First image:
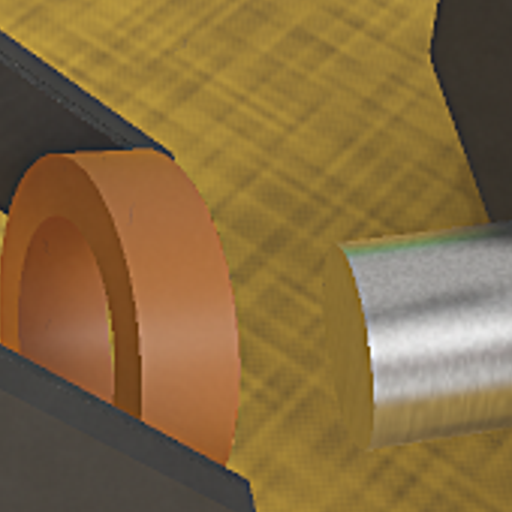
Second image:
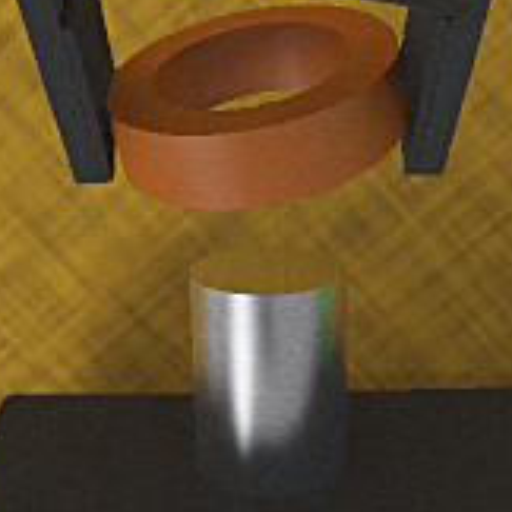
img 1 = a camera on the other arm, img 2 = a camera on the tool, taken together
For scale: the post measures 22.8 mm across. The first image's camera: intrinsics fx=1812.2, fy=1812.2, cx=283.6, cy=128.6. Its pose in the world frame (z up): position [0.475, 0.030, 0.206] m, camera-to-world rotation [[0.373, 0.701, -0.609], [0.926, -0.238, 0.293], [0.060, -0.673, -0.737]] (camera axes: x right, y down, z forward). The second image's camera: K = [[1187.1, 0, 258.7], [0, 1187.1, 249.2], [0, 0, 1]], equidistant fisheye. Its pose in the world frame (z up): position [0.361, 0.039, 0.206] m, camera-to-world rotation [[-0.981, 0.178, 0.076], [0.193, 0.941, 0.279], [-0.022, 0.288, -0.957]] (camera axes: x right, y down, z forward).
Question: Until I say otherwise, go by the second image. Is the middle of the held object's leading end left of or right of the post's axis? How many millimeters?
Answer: 0 mm
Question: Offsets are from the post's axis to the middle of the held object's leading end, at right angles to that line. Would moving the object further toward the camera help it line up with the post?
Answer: No
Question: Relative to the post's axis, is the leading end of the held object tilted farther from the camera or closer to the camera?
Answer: Farther
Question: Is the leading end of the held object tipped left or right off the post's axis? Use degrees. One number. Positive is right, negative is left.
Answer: 10
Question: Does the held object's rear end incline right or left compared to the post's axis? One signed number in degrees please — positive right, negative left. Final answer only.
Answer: -10
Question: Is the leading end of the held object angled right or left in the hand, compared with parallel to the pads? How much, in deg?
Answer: Right, 10°
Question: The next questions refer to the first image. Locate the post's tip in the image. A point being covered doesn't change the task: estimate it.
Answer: (347, 346)
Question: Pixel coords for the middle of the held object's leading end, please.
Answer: (156, 333)
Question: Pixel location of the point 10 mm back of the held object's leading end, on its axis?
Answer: (67, 342)
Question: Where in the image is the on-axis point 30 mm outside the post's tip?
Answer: (74, 385)
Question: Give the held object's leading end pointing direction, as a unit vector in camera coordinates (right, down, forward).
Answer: [0.88, -0.04, 0.48]
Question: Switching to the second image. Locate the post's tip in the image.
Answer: (268, 269)
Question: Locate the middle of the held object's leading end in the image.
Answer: (264, 134)
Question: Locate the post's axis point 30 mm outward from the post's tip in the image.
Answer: (264, 61)
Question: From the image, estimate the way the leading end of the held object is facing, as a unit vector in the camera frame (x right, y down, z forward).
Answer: [0.19, 0.83, 0.53]
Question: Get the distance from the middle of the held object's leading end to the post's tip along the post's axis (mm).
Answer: 21 mm
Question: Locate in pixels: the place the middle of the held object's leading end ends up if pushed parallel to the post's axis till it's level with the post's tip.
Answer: (268, 285)
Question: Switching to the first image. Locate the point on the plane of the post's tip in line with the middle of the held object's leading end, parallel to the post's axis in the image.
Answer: (353, 306)
